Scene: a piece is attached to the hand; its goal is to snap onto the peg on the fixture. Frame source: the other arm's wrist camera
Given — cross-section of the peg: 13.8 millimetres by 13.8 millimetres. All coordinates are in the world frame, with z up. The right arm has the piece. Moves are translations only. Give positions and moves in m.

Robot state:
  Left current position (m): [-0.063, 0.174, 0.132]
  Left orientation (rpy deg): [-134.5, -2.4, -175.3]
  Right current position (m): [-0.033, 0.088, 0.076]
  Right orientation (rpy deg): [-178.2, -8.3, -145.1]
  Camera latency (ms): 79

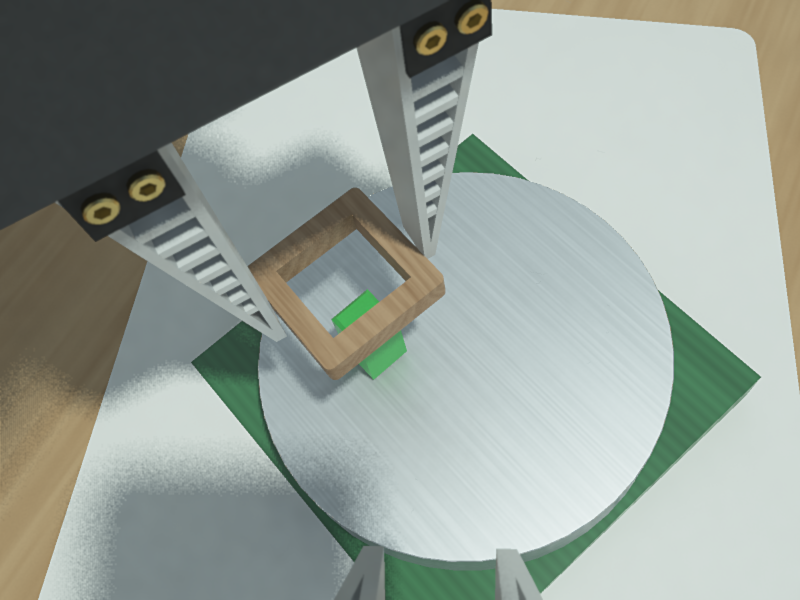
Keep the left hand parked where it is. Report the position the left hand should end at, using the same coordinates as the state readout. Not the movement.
[-0.063, 0.174, 0.132]
